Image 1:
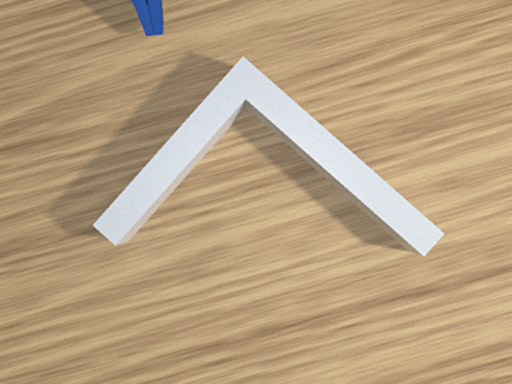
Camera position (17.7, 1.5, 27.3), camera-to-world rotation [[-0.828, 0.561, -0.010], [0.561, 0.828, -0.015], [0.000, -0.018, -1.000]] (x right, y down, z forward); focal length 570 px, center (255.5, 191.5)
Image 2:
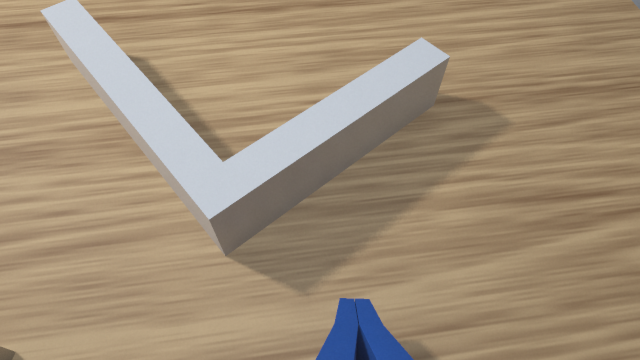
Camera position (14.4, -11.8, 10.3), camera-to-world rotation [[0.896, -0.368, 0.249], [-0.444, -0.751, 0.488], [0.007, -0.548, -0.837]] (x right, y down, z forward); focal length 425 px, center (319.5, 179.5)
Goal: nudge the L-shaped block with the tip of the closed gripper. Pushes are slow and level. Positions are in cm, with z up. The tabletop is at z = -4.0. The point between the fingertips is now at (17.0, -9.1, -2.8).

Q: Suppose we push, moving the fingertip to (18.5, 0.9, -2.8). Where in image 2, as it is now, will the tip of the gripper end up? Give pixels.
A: (271, 88)

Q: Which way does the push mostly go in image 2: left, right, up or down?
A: up

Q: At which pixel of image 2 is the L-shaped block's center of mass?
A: (226, 119)

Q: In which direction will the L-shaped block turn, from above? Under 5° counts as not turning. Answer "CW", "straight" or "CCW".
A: CCW

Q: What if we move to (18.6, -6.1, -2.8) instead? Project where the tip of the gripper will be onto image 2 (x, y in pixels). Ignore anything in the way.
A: (352, 220)
